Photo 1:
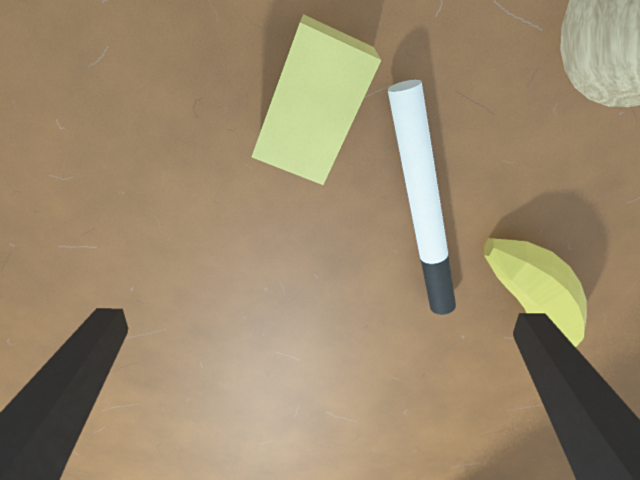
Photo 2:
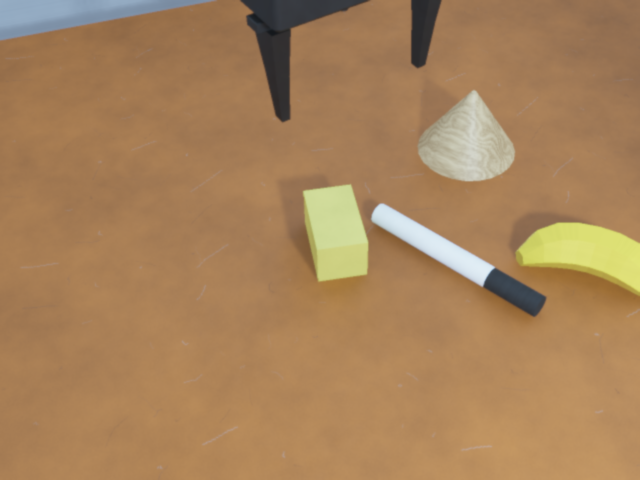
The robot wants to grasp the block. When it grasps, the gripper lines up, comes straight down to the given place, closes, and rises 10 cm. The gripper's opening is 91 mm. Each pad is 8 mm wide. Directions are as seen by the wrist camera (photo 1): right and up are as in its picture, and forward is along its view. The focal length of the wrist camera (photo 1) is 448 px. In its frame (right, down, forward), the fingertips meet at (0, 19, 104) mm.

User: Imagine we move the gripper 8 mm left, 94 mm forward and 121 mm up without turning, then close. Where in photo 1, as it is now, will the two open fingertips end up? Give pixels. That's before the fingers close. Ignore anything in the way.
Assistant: (198, 8) and (404, 10)

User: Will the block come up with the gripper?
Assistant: No
